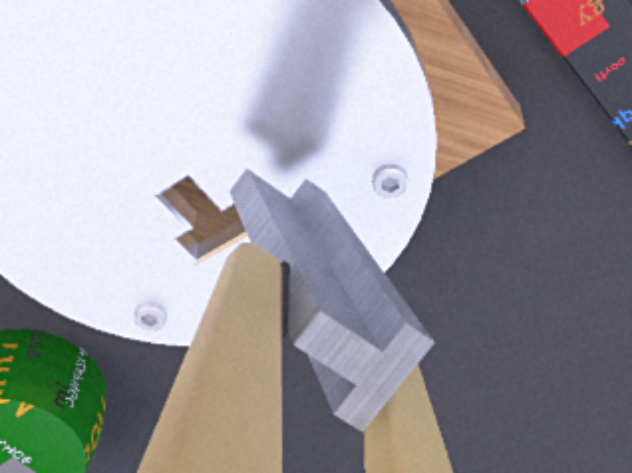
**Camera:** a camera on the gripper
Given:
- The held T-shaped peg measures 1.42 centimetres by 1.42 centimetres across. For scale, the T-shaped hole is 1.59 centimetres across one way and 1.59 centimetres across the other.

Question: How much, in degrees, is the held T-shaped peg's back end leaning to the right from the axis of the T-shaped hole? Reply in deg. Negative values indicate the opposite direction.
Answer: 9
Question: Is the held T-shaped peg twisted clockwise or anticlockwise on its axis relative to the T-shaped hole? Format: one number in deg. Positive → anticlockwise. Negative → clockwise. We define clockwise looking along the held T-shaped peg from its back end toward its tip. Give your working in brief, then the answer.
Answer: Across its tip, its midline runs from (246, 233) to (294, 169)
Matched to the T-shaped hole, that would run from (238, 227) to (301, 176)
So it's rolled about 15° anticlockwise
=> 15
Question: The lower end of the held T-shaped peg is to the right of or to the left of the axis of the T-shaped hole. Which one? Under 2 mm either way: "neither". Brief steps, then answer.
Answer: Tip at (270, 201), T-shaped hole at (201, 216)
Gap along the axis ≈ 9.6 mm
Pushed straight in, it lands at (273, 171)
Its miss has a component of 64.7 px to the right
Scale that way ≈ 5.44 px/mm
Offset = 64.7 / 5.44 = 11.9 mm
=> Right
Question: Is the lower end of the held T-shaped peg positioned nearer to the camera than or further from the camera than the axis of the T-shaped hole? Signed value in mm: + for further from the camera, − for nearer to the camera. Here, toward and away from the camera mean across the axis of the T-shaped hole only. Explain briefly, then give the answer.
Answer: Tip at (270, 201), T-shaped hole at (201, 216)
Gap along the axis ≈ 9.6 mm
Pushed straight in, it lands at (273, 171)
Its miss has a component of 54.7 px nearer to the camera
Scale that way ≈ 4.45 px/mm
Offset = 54.7 / 4.45 = 12.3 mm
=> -12.3
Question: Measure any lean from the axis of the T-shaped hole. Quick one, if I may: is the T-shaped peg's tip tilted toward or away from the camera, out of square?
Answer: Away
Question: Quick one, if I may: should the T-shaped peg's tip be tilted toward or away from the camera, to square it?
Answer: Toward
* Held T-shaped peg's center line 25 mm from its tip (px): (294, 247)
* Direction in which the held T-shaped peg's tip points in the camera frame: [-0.19, -0.32, 0.93]
